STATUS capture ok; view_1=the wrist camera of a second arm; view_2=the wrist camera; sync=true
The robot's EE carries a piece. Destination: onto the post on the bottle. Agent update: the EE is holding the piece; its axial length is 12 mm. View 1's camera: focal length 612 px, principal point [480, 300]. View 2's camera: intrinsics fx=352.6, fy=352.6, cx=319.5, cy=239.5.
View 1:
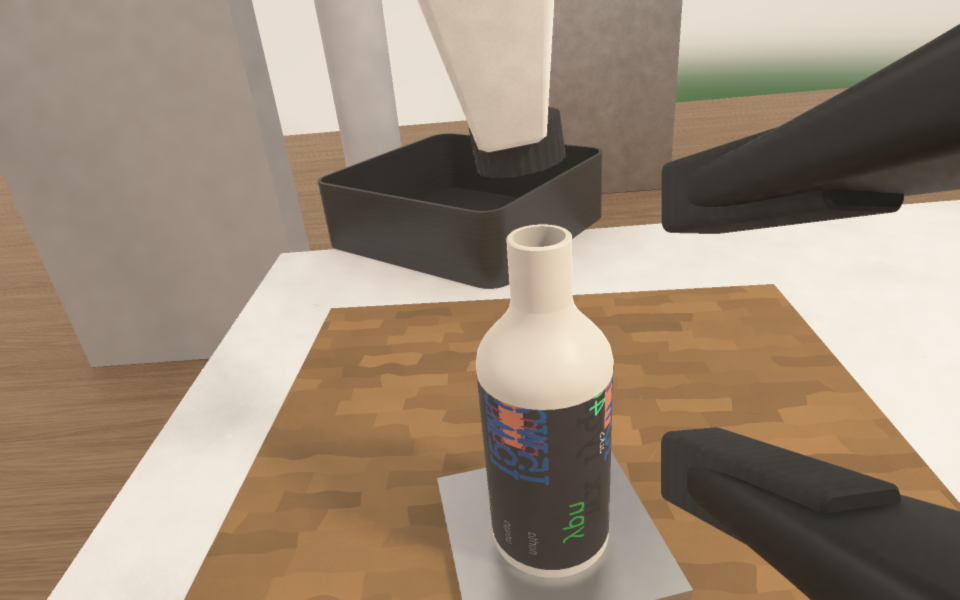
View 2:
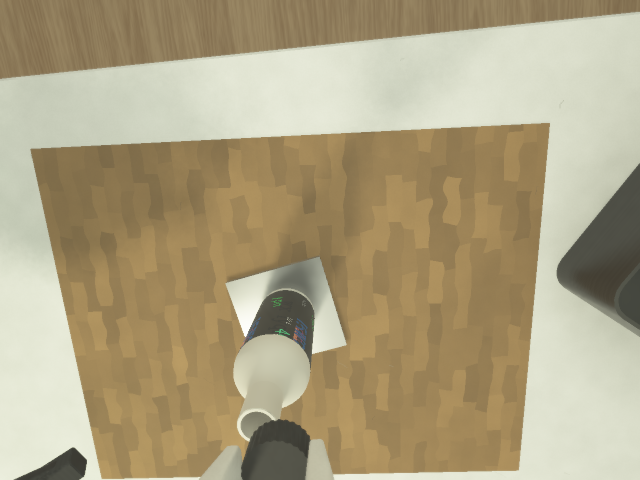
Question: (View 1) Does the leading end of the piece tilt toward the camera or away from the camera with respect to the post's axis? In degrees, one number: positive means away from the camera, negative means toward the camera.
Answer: 0

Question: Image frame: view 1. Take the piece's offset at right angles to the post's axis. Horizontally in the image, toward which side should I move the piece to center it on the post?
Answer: The right.

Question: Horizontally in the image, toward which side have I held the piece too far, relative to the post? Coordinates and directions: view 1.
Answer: The left.

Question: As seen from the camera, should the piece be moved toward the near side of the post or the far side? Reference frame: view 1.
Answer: near

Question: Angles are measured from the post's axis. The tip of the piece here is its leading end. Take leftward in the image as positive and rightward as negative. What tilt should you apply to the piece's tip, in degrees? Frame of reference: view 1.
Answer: 7°

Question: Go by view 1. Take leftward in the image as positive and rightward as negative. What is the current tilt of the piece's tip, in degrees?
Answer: -7°
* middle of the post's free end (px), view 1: [539, 236]
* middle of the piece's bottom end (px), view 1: [520, 162]
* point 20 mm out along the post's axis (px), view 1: [536, 166]
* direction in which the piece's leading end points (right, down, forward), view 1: [0.19, 0.87, 0.46]
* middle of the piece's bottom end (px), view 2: [280, 450]
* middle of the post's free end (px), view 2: [257, 426]
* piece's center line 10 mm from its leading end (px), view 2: [277, 469]
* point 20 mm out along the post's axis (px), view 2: [247, 464]
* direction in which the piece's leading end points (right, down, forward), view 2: [0.02, -0.10, 0.99]
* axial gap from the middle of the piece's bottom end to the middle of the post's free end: 17.5 mm
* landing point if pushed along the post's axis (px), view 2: [286, 418]
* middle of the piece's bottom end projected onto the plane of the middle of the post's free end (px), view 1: [523, 220]

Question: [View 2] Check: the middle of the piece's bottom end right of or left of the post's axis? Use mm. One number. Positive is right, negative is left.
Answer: 11.6

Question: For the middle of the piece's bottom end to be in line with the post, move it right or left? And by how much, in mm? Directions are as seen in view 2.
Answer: 11.6 mm left
